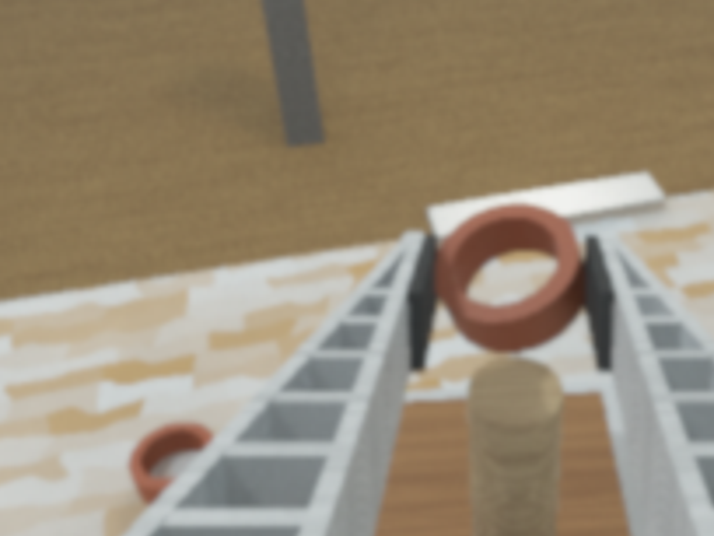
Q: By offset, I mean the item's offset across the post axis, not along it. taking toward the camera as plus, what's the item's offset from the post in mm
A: -4.1 mm

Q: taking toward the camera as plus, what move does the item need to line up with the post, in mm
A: +4.1 mm

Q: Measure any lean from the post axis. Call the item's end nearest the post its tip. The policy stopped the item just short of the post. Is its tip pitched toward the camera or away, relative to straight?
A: Its tip is pitched away from the camera.

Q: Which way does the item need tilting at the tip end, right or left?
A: Left

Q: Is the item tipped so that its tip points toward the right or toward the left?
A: Its tip points toward the right.

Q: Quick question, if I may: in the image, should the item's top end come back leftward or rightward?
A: It should come back 13° rightward.
